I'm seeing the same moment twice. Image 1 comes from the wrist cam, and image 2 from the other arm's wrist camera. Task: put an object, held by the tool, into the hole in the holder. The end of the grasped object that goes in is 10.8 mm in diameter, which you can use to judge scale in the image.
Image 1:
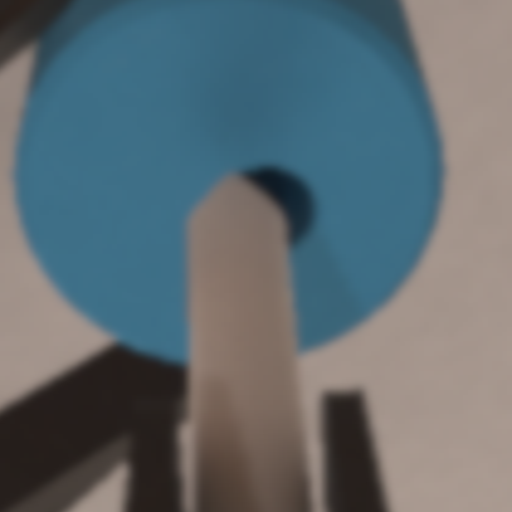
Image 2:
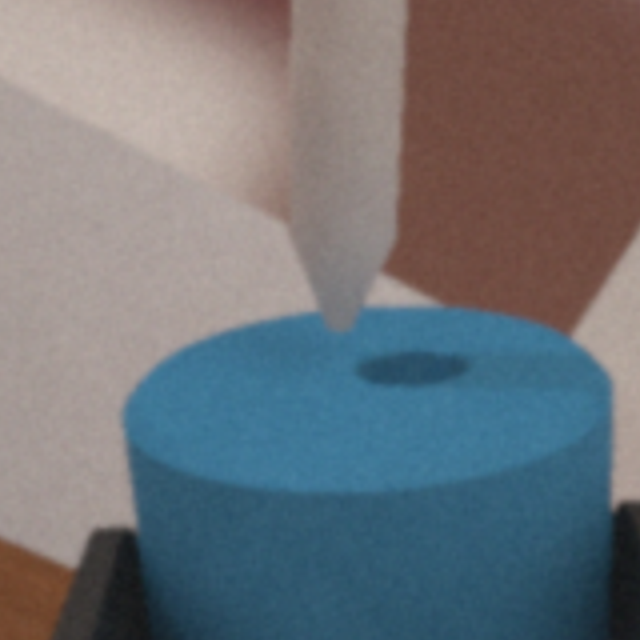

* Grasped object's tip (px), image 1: [232, 183]
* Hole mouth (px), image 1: [267, 211]
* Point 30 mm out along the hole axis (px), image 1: [277, 344]
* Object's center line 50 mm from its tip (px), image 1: [251, 476]
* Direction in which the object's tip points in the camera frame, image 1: [-0.03, -0.61, 0.79]
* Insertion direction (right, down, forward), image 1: [-0.01, -0.53, 0.85]
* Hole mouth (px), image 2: [411, 365]
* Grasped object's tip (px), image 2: [339, 326]
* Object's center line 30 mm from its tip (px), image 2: [347, 31]
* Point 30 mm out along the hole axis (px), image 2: [398, 75]
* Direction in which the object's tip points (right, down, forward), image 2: [-0.03, 0.89, 0.46]
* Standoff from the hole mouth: 5 mm
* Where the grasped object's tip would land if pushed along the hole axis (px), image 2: [342, 368]
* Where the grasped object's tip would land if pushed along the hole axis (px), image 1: [232, 165]
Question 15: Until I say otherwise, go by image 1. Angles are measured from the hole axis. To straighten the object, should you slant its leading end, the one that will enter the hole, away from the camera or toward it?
away
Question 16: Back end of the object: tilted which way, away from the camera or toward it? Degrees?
Away from the camera, 6°
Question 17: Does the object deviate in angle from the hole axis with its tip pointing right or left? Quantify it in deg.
0 deg
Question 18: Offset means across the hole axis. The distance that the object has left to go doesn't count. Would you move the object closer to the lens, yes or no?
No
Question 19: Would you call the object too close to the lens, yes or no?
Yes
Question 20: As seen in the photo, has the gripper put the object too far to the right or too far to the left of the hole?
It has put it too far to the left.
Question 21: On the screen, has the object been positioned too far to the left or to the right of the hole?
It has been positioned too far to the left.
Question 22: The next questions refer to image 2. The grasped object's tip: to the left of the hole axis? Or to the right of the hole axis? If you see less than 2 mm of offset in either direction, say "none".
Left
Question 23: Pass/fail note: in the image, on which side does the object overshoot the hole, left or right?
Left
